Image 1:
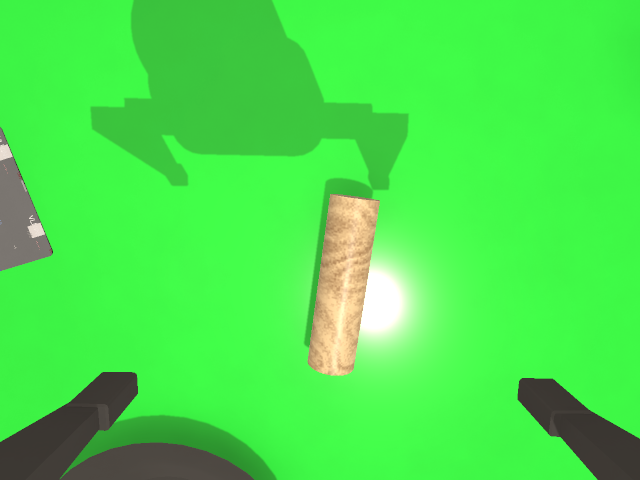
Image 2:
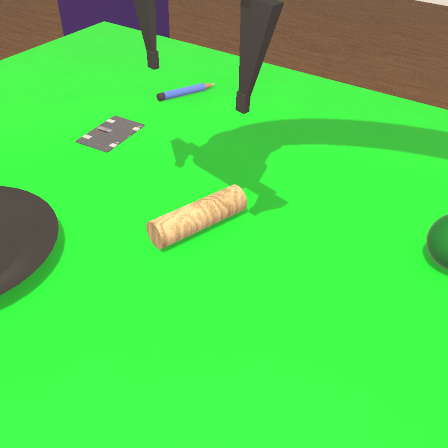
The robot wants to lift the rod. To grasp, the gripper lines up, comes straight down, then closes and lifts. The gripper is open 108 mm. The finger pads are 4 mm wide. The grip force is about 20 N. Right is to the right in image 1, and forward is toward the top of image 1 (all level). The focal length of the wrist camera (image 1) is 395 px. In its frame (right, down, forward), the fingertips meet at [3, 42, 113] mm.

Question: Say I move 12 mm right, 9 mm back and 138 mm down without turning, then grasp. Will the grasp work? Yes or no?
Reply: Yes

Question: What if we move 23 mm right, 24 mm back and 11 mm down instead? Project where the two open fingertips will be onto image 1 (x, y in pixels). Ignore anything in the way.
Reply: [229, 434] and [564, 438]

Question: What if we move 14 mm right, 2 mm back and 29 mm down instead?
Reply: [214, 345] and [516, 350]

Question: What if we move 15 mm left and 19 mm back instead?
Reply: [92, 442] and [462, 447]

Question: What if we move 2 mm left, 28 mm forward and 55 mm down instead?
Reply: [187, 250] and [450, 255]

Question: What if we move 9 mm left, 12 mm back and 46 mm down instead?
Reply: [169, 351] and [437, 355]

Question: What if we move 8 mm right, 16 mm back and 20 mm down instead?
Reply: [191, 396] and [507, 401]

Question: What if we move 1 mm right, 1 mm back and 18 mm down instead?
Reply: [166, 357] and [493, 362]

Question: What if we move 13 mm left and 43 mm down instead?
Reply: [154, 326] and [429, 330]
